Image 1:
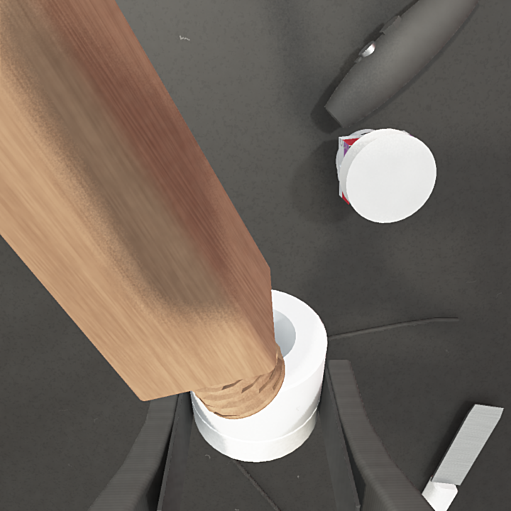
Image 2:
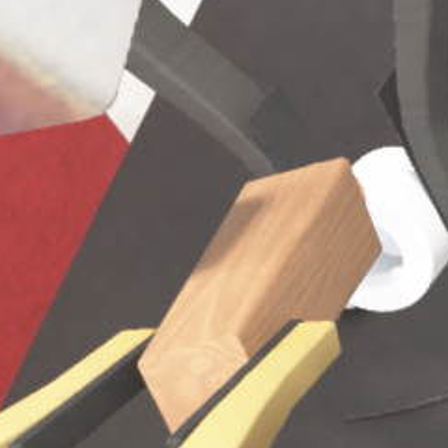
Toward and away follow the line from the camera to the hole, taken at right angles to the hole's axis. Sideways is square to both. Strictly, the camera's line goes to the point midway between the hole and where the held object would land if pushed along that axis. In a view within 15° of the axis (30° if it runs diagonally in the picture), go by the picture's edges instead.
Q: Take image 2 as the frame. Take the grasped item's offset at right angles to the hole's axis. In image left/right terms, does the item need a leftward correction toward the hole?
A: No
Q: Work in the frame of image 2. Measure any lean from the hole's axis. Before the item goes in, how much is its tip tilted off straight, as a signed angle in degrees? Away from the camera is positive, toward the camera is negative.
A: +20°
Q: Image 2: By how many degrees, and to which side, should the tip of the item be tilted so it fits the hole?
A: 5° to the right
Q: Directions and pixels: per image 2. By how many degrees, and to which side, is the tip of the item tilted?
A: 5° to the left
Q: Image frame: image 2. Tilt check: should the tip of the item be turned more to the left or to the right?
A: right
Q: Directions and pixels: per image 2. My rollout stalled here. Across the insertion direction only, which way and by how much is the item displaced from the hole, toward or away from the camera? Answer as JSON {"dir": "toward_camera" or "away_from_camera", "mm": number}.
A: {"dir": "toward_camera", "mm": 10.4}
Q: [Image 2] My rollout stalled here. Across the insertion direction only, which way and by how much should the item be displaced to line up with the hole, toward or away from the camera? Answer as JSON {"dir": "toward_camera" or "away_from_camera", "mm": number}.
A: {"dir": "away_from_camera", "mm": 10.4}
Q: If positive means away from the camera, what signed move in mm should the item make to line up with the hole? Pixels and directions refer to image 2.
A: +10.4 mm
